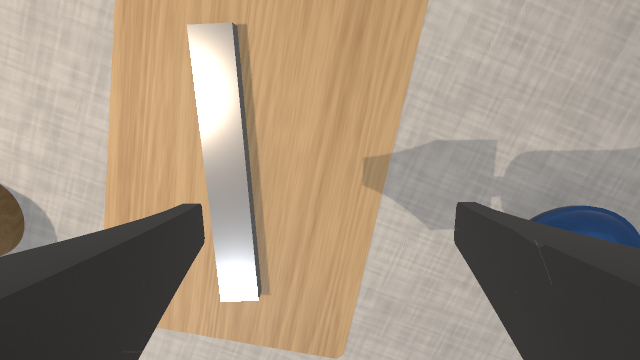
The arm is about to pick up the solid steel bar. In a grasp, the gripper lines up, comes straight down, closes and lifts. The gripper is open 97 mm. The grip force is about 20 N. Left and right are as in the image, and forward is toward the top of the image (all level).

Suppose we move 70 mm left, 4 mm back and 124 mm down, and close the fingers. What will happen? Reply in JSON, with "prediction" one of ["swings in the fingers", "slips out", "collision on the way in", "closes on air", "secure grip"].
{"prediction": "secure grip"}

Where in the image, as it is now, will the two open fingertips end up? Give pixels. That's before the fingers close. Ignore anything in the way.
(162, 164) and (297, 164)
